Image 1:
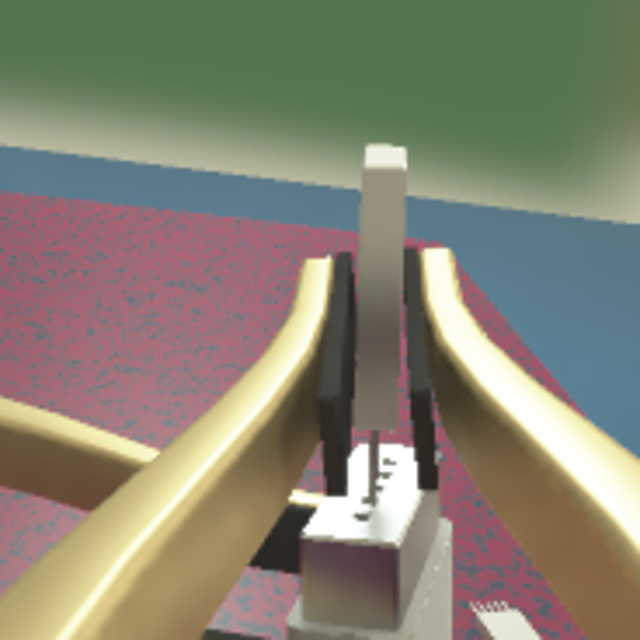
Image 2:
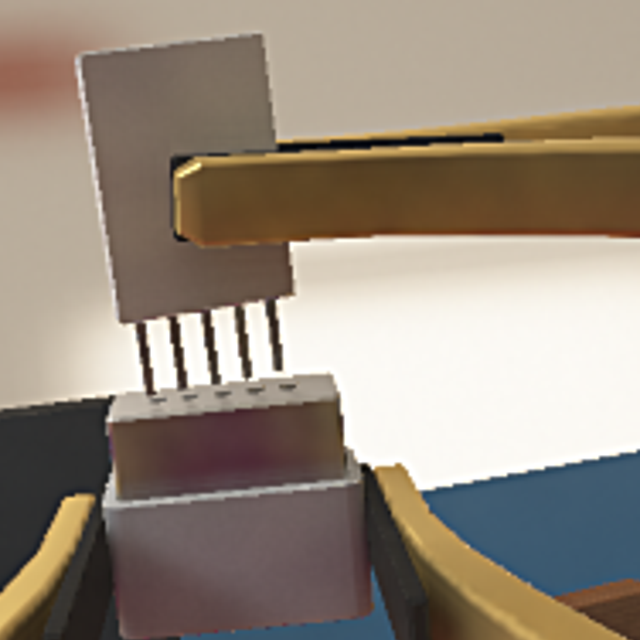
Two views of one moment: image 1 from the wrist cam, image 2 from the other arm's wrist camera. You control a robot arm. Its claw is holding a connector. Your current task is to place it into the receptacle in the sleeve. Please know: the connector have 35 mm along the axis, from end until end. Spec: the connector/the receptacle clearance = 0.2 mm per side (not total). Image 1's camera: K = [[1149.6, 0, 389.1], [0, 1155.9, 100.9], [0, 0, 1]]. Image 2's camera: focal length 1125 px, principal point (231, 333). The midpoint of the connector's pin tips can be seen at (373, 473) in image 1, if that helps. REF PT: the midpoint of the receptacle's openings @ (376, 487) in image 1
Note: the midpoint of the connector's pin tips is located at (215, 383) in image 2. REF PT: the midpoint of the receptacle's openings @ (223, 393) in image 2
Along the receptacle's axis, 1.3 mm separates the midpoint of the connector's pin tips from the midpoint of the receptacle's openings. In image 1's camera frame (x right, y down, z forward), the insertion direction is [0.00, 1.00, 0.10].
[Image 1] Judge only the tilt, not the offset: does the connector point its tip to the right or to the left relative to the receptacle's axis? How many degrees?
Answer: 2° left
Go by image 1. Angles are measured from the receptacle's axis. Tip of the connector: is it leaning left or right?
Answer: Left.
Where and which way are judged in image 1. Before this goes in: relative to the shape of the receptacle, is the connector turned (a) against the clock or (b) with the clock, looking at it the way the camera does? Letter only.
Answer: a
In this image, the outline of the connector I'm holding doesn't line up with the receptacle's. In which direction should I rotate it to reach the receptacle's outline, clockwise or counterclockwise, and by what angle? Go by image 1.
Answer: Clockwise, 13°.
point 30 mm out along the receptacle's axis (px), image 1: (375, 217)
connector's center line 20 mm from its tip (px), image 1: (379, 293)
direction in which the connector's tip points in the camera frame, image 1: [-0.04, 1.00, 0.07]
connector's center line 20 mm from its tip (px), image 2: (189, 194)
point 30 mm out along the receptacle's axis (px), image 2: (191, 107)
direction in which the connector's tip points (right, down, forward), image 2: [0.13, 0.98, 0.18]
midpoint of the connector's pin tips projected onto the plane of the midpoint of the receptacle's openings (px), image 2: (217, 395)
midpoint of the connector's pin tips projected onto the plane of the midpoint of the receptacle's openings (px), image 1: (373, 484)
